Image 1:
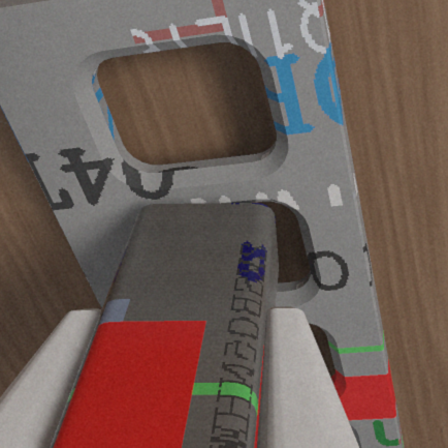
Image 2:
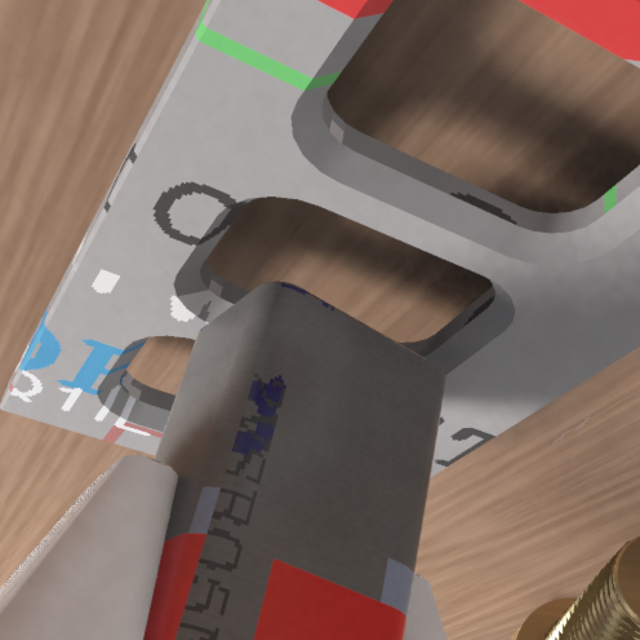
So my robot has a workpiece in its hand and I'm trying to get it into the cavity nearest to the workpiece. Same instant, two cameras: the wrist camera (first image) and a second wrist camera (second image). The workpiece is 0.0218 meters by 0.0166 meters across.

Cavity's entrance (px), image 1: (230,260)
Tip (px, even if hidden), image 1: (210,241)
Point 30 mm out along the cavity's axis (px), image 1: (189,415)
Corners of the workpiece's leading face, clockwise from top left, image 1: (140,204), (270,203), (276,274), (155,276)
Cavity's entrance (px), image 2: (343,303)
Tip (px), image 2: (323,353)
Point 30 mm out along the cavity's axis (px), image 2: (286,619)
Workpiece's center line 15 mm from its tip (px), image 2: (288,491)
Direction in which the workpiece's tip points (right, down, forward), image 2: [0.12, -0.79, 0.61]
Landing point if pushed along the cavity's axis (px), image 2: (327,335)
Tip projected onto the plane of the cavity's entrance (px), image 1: (213,232)

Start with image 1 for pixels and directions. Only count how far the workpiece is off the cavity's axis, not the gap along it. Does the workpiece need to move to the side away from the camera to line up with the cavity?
Yes

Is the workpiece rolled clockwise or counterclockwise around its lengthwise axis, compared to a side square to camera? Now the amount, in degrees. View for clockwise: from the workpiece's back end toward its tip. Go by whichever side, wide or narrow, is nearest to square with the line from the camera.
16° counterclockwise

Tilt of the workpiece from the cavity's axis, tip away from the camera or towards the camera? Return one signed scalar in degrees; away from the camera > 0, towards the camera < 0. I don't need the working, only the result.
+1

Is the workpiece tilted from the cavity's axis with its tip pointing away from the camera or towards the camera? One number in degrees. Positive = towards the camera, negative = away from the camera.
-1

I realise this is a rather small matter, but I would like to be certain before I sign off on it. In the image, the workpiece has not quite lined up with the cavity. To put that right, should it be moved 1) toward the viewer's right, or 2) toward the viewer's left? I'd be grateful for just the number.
1

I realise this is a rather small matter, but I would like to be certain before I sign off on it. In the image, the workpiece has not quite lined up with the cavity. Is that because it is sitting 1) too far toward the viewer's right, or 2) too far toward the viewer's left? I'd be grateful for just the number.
2

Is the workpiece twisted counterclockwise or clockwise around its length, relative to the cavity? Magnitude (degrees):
9° clockwise

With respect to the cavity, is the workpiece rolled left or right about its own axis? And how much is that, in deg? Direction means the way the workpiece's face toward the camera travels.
9° right
